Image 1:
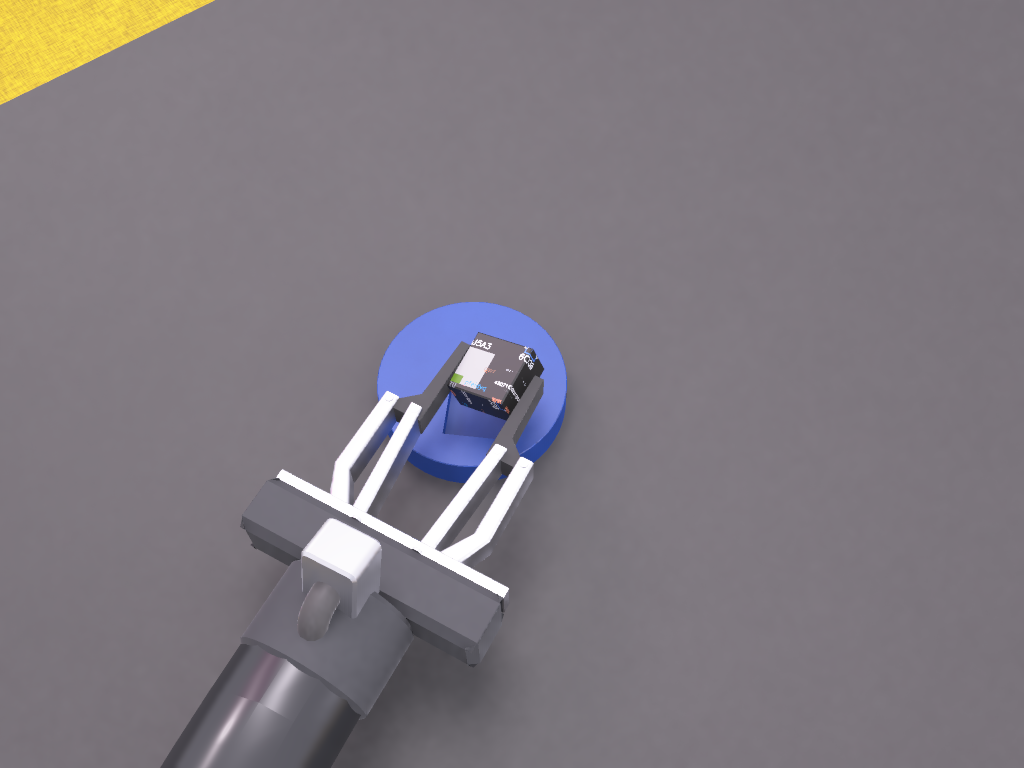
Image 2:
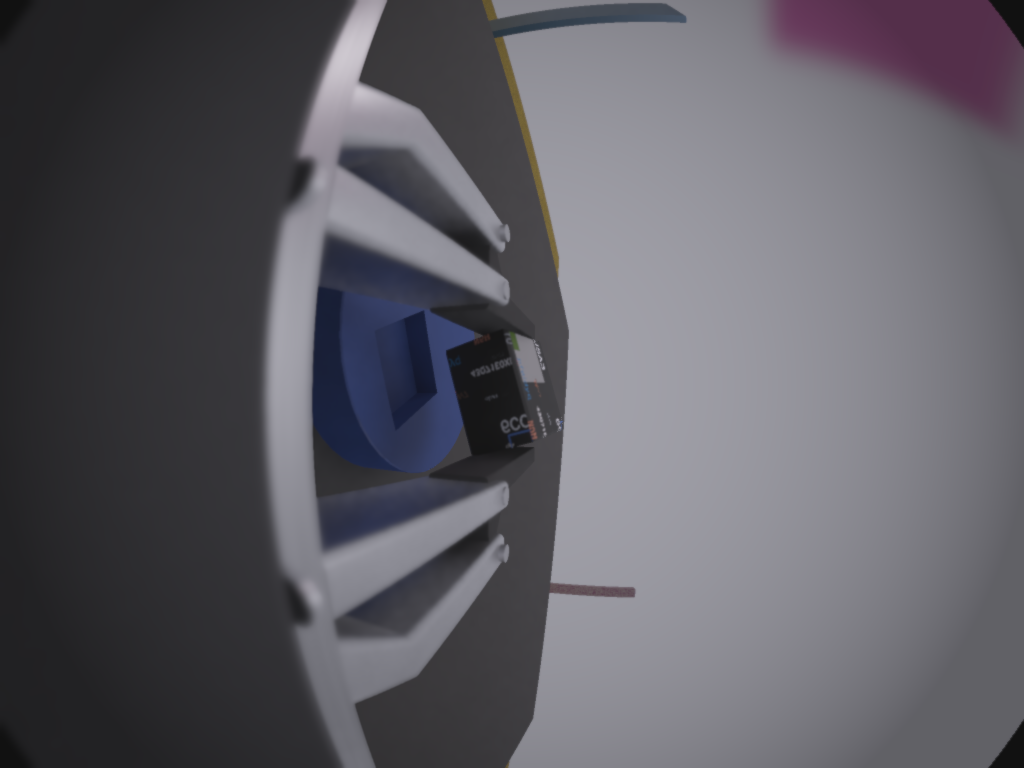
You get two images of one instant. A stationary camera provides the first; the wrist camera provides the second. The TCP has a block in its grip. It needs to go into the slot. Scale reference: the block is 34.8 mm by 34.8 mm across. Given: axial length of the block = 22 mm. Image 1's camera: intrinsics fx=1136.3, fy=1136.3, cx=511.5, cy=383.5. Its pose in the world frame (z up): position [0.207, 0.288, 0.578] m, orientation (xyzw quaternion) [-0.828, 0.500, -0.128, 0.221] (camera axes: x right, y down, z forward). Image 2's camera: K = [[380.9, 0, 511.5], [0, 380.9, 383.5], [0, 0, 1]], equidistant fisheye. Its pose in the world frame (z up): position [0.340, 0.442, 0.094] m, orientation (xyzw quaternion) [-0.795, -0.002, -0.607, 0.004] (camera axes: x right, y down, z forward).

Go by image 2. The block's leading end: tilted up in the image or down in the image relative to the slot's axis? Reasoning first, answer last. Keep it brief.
Leading end at (481, 401)
20 mm back along its center line: (532, 385)
If it were straight, that would be at (536, 402)
The difference has a component of 16.4 px up in the image
At about 2.95 px/mm, that's 16.4 / 2.95 = 5.6 mm
Its tail end leans asin(5.6 / 20) = 16° that way, so its leading end points down in the image
Answer: down
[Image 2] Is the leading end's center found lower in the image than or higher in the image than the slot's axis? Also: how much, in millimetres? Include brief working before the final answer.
Leading end at (481, 401), slot at (410, 366)
Gap along the axis ≈ 26.3 mm
Pushed straight in, it lands at (416, 400)
Its miss has a component of 34.5 px down in the image
Scale that way ≈ 2.67 px/mm
Offset = 34.5 / 2.67 = 12.9 mm
Answer: 12.9 mm lower
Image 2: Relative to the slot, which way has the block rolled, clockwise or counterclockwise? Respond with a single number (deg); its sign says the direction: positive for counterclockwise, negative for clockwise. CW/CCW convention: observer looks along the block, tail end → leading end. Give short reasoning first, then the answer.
Across its leading end, its midline runs from (470, 357) to (493, 446)
Matched to the slot, that would run from (462, 359) to (499, 441)
So it's rolled about 22° clockwise
Answer: -22
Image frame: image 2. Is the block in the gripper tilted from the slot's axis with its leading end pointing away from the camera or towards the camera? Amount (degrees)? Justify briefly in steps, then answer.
If it were straight, the block would be seen about 70° from end-on
It's seen about 64° from end-on
Its tail end leans 70 - 64 = 6° towards the camera, so its leading end points away from the camera
Answer: 6 degrees away
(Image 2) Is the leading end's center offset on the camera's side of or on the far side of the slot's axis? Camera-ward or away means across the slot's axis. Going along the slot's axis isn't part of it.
far side
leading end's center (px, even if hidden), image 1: (502, 387)
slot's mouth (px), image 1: (478, 408)
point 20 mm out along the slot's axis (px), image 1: (477, 391)
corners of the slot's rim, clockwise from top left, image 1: (451, 378), (514, 384), (506, 440), (442, 433)
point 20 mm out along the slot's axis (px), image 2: (459, 364)
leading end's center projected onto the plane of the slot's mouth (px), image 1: (503, 410)
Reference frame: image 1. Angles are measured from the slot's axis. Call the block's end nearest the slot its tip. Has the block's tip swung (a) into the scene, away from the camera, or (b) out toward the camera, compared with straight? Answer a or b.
b
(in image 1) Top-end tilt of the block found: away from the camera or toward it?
The top end is tilted 3° away from the camera.
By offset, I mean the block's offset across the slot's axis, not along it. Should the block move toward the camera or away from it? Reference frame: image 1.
away
